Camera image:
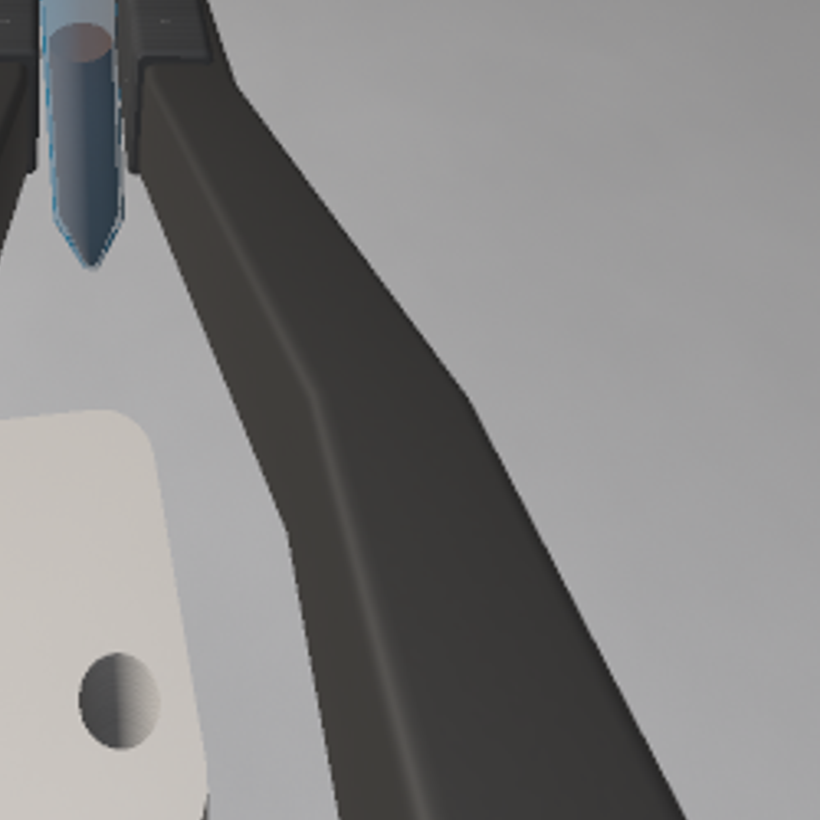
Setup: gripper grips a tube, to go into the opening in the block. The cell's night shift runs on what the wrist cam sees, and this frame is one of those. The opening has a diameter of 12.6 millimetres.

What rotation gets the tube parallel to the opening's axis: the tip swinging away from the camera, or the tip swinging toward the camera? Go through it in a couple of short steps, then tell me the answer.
Tip at [91, 264]
30 mm back along its center line: [81, 72]
If it were straight, that would be at [81, 79]
The difference has a component of 7.1 px away from the camera
At about 5.52 px/mm, that's 7.1 / 5.52 = 1.3 mm
Its top leans asin(1.3 / 30) = 2° that way, so its tip points toward the camera
So: Away
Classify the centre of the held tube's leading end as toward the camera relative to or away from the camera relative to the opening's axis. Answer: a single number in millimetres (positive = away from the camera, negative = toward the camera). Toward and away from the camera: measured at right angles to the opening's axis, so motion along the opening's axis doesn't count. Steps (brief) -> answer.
Tip at [91, 264], opening at [119, 699]
Gap along the axis ≈ 84.8 mm
Pushed straight in, it lands at [113, 669]
Its miss has a component of 30.3 px away from the camera
Scale that way ≈ 7.54 px/mm
Offset = 30.3 / 7.54 = 4.0 mm
So: 4.0
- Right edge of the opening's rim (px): [160, 698]
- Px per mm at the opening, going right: 6.5
